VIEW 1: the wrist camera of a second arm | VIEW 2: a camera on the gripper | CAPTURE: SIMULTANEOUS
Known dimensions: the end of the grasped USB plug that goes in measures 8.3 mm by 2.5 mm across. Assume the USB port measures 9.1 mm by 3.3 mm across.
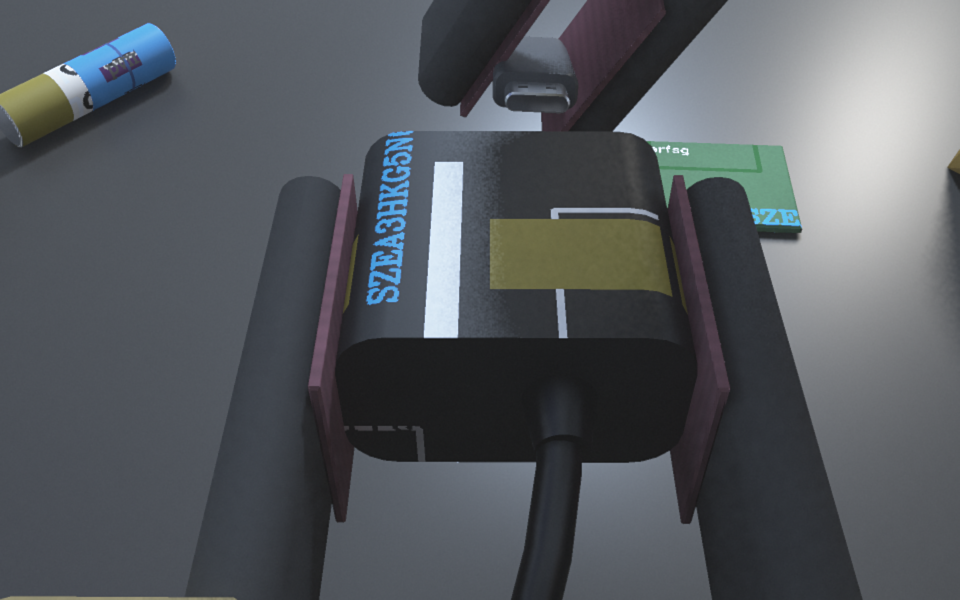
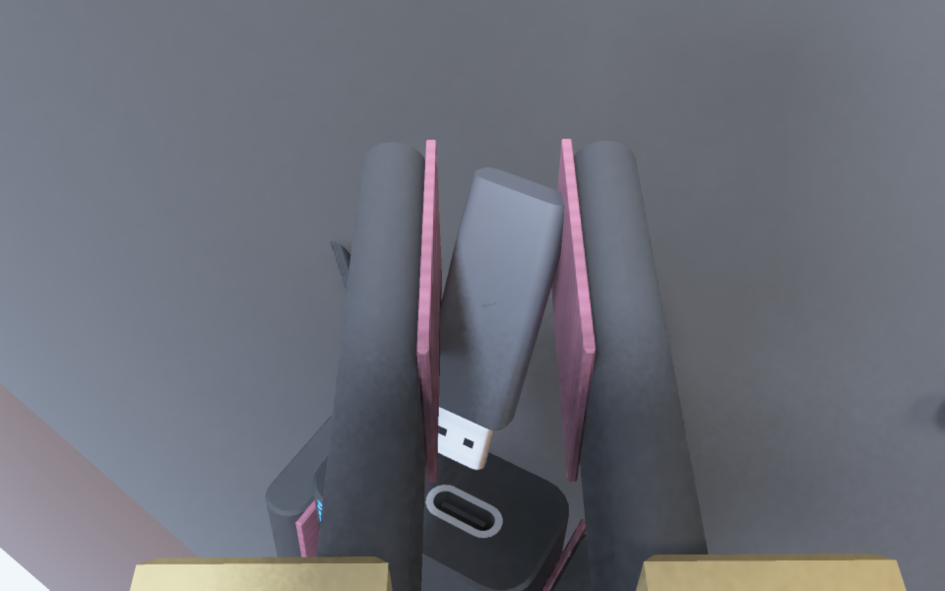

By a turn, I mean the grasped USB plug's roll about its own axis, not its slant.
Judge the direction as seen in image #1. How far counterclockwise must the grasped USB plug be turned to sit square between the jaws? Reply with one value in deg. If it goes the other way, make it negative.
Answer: -25

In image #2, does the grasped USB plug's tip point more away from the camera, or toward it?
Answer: away

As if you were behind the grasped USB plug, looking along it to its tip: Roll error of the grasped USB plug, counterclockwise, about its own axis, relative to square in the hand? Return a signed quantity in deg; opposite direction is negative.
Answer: -25
